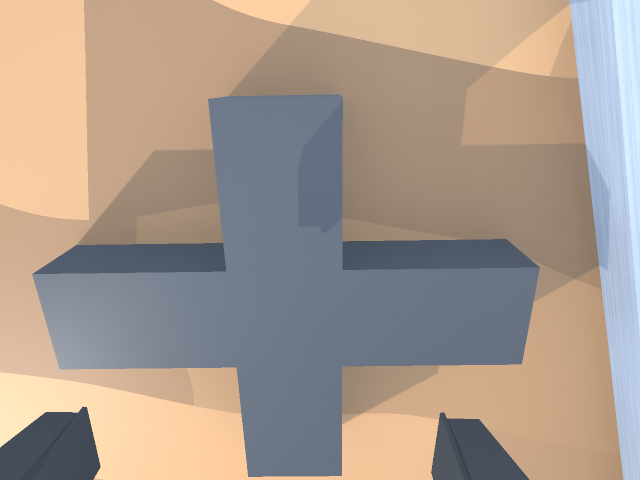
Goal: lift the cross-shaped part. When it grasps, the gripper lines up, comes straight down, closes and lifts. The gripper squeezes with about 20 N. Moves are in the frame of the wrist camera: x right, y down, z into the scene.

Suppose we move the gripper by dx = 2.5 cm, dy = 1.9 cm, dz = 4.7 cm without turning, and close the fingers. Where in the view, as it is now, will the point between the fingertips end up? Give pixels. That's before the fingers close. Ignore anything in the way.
(367, 426)

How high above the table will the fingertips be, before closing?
0.9 cm

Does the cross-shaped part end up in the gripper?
No
